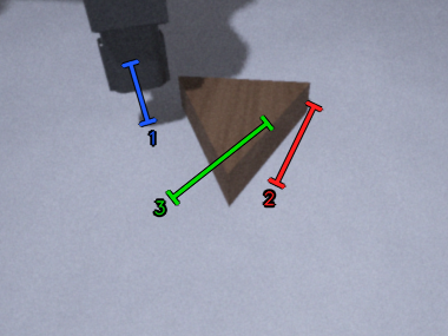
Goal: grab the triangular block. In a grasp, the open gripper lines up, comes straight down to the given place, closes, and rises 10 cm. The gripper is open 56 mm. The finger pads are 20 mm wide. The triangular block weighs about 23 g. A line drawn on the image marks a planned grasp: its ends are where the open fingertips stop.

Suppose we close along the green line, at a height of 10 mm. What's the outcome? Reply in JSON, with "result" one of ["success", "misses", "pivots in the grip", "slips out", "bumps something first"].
{"result": "bumps something first"}
